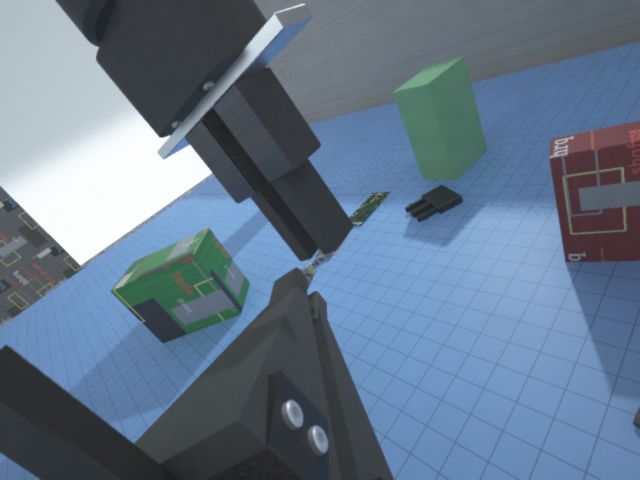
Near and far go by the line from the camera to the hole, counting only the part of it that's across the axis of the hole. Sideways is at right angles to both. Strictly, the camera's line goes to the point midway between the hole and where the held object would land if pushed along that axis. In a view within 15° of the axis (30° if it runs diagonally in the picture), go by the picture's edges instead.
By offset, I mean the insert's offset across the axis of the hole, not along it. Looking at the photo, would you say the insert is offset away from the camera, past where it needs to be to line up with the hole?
No
